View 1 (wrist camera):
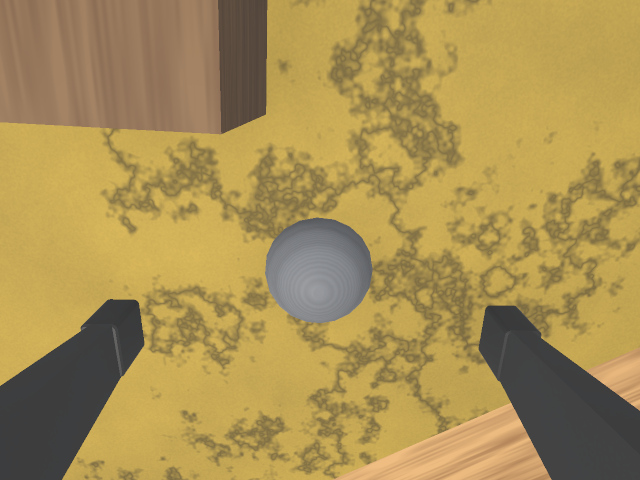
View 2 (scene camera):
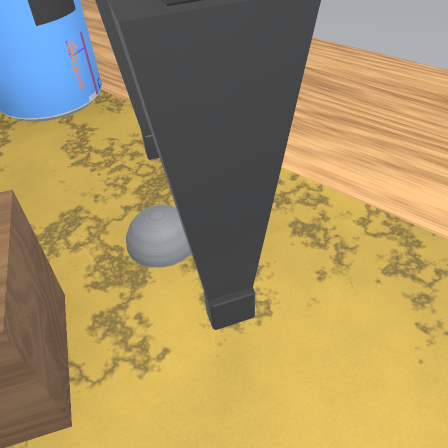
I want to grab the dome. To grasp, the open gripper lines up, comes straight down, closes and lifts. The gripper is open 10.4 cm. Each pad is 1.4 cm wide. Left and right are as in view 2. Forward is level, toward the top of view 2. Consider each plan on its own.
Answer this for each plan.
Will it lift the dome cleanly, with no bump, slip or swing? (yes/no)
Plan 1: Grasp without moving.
no
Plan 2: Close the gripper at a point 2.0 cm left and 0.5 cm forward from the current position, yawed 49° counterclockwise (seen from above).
no
